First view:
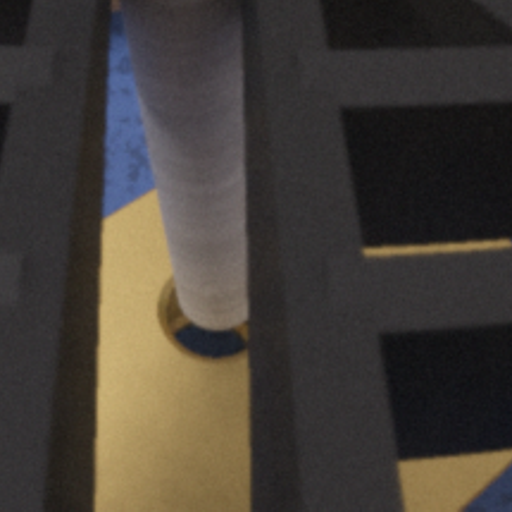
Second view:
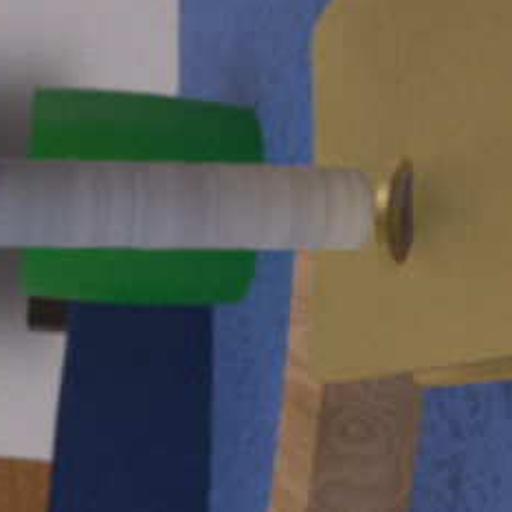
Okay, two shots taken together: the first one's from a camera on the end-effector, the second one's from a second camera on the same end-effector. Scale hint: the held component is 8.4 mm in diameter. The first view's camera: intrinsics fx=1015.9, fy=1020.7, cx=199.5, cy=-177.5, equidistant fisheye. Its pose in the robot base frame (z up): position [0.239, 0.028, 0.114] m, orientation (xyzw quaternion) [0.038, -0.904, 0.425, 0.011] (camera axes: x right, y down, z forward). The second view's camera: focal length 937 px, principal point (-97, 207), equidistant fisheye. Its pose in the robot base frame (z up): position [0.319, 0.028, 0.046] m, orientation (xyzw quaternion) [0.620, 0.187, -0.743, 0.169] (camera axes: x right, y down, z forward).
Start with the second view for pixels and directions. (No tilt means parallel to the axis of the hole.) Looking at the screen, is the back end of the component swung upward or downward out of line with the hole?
downward

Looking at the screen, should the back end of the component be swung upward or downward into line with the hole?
upward

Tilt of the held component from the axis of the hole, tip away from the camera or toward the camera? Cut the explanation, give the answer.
away

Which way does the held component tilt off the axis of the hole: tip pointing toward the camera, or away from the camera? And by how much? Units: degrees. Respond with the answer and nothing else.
away, 6°
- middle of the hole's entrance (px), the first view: (216, 309)
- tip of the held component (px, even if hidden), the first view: (218, 295)
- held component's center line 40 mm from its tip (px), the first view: (191, 71)
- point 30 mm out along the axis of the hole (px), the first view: (239, 170)
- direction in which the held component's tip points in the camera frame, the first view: [0.06, 0.77, 0.64]
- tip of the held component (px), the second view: (360, 208)
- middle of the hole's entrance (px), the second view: (395, 211)
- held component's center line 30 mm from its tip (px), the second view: (77, 203)
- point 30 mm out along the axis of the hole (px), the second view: (114, 190)
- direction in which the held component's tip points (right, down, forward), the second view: [1.00, 0.02, -0.06]
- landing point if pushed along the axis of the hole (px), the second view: (395, 211)
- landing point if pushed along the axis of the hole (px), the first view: (216, 309)

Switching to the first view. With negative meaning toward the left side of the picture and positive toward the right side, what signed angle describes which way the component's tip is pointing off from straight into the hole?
+7°

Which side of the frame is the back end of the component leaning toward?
Left
